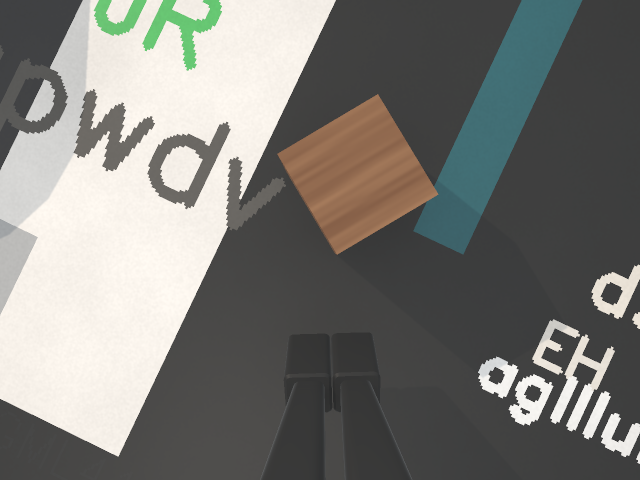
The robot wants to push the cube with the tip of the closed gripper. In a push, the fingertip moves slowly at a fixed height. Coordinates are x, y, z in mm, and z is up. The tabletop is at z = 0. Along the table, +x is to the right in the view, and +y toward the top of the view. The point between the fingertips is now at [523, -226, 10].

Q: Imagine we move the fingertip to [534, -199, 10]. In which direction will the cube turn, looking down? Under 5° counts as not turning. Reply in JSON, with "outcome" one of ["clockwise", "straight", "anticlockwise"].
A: {"outcome": "anticlockwise"}

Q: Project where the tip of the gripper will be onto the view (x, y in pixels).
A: [384, 226]

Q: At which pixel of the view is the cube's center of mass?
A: [354, 182]

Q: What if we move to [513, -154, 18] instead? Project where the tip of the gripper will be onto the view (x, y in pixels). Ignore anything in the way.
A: [282, 8]
